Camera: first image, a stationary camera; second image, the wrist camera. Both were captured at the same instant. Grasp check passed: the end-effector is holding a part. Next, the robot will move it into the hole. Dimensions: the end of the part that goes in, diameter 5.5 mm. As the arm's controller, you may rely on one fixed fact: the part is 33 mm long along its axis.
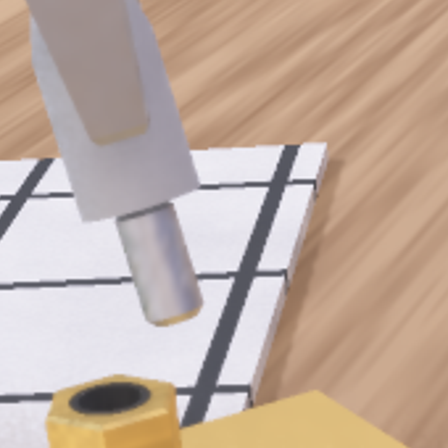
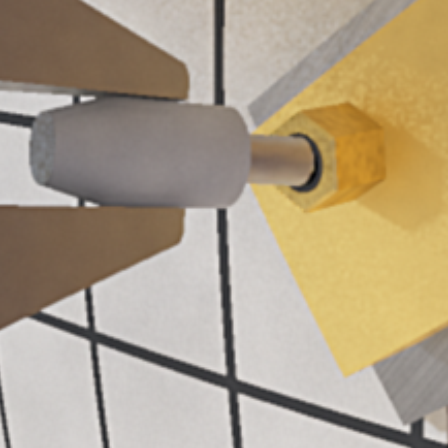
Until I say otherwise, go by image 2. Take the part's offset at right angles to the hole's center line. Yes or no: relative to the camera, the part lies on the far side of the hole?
No
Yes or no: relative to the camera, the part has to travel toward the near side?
No
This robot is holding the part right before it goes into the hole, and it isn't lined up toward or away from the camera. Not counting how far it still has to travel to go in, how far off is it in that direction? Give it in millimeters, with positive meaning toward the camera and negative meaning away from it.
+6.9 mm
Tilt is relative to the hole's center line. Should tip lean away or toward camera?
away
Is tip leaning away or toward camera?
toward
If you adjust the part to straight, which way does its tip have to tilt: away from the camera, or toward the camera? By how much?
Away from the camera, 10 degrees
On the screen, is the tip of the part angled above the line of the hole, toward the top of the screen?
No
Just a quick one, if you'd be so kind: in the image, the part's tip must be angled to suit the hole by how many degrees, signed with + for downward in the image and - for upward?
-13°
